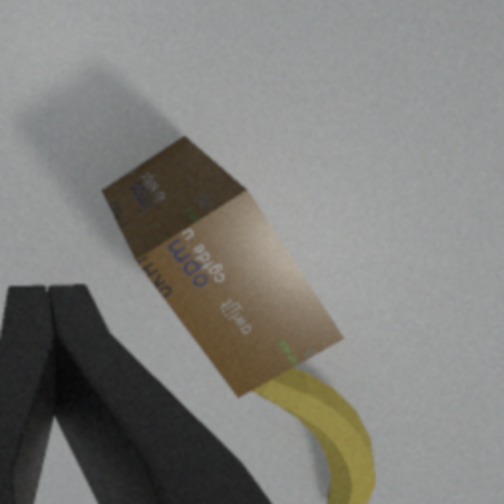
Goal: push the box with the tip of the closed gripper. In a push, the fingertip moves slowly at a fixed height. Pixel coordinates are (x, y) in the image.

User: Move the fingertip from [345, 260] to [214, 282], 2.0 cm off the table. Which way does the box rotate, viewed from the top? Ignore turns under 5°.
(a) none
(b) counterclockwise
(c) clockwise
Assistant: c
